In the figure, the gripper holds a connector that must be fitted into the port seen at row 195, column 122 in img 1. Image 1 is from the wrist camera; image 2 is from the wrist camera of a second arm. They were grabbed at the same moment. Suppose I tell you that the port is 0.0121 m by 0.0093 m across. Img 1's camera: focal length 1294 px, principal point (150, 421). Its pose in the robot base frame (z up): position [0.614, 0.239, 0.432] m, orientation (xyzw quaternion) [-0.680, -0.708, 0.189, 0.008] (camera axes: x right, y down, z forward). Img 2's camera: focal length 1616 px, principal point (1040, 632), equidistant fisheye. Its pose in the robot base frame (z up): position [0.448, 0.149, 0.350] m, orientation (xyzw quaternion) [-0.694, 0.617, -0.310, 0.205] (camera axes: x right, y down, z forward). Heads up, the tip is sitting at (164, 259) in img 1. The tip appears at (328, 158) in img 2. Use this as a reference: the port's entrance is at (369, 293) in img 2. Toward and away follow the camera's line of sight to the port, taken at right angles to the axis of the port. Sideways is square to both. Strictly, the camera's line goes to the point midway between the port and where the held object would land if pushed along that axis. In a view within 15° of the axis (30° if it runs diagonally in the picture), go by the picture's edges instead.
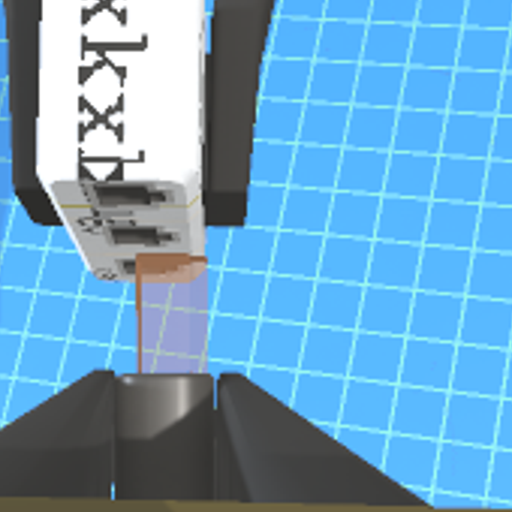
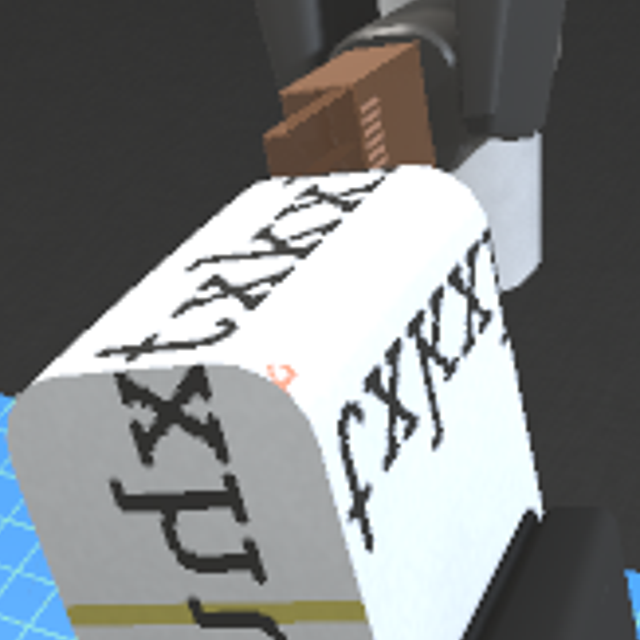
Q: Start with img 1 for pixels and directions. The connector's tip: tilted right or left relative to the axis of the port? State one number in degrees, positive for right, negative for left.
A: -2
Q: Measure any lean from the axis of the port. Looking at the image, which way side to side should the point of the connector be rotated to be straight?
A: Right
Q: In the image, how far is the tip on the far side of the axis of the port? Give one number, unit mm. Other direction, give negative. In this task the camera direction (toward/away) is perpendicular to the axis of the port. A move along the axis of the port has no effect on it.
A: -8.0
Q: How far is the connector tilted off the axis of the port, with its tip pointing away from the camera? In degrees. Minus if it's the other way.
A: -3
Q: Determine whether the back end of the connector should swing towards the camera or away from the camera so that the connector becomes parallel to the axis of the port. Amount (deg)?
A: Towards, 3°
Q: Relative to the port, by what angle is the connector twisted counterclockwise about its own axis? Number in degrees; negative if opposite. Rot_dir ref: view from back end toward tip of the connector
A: 0
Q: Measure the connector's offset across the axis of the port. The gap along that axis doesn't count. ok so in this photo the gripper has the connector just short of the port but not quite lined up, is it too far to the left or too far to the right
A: too far to the right
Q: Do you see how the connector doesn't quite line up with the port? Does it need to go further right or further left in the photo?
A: It needs to go further left.
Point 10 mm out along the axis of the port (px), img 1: (120, 269)
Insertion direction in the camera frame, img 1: [0.02, -1.00, 0.08]
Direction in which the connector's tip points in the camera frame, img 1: [0.00, -1.00, 0.03]
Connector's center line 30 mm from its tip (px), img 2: (447, 70)
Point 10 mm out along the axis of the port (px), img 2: (415, 242)
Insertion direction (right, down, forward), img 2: [-0.01, 0.58, -0.81]
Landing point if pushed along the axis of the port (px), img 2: (274, 205)
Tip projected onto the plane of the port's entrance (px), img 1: (166, 181)
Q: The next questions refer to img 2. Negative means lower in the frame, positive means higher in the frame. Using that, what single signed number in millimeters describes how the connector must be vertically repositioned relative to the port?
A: -9.8 mm
